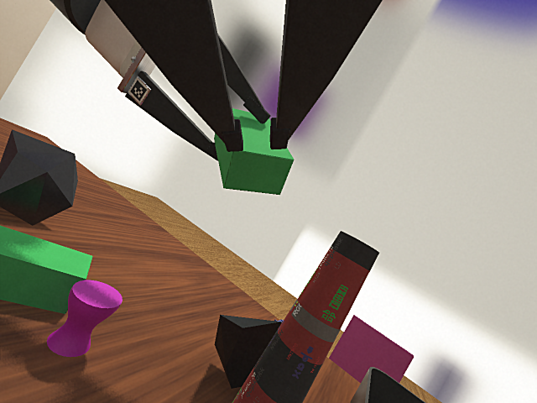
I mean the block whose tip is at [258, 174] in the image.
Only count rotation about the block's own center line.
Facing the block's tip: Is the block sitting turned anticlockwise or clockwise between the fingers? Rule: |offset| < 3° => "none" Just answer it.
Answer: anticlockwise
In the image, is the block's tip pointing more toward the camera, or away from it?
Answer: toward
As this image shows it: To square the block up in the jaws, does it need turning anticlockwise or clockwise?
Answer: clockwise
